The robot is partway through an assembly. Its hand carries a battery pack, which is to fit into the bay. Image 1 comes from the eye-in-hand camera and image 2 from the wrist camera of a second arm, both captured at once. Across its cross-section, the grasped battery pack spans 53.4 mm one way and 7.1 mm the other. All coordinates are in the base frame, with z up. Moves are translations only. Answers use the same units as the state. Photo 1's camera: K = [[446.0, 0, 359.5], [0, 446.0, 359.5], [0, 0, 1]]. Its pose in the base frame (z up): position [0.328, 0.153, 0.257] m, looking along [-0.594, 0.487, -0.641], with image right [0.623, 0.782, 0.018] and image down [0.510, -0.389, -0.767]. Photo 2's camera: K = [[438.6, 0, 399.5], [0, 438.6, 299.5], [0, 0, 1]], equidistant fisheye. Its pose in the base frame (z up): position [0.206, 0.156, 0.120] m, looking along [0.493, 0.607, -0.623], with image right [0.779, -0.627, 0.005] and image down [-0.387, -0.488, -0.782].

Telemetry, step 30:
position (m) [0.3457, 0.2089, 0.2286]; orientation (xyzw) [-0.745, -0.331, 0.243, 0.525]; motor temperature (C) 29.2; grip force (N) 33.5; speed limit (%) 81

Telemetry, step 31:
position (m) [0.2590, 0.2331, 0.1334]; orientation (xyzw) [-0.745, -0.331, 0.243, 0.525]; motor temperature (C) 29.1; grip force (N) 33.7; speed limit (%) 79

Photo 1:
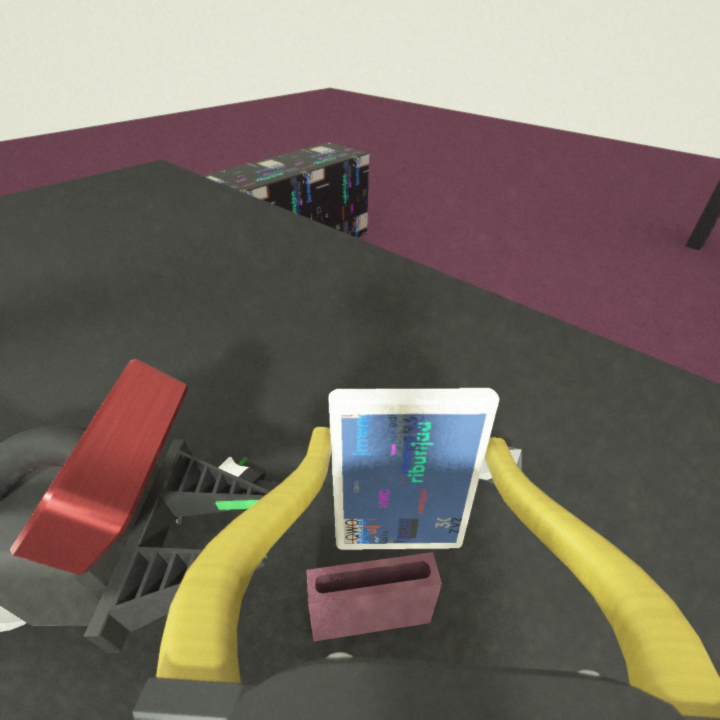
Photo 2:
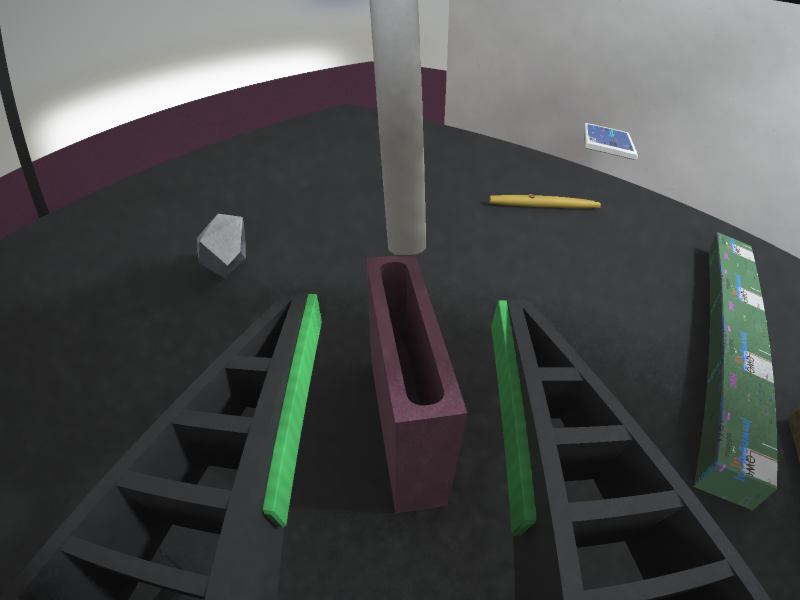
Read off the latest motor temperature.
29.1 C
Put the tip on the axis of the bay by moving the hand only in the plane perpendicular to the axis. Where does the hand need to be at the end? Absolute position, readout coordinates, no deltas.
[0.2538, 0.2249, 0.1334]
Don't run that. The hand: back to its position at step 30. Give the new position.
[0.3457, 0.2089, 0.2286]
